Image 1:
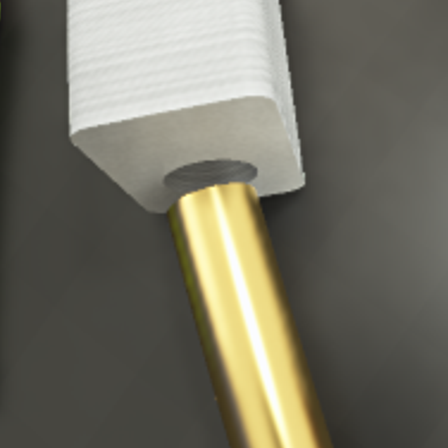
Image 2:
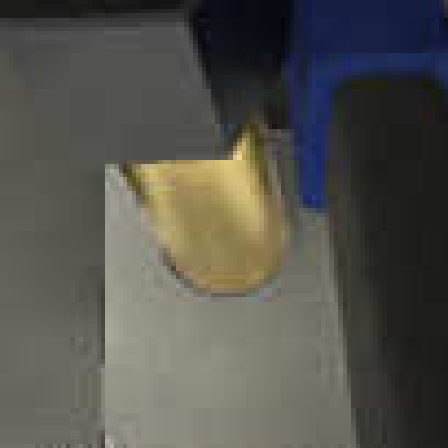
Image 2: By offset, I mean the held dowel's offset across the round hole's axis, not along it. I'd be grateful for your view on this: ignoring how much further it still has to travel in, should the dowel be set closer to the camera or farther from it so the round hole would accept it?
farther
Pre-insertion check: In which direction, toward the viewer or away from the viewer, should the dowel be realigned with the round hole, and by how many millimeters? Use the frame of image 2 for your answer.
Away from the viewer, 1.0 mm
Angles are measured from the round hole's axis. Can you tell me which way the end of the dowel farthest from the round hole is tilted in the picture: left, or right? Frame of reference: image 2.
Left
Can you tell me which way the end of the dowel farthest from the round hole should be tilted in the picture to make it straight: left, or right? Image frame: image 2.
Right
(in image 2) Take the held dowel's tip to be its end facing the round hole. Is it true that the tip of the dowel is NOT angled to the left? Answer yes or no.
yes
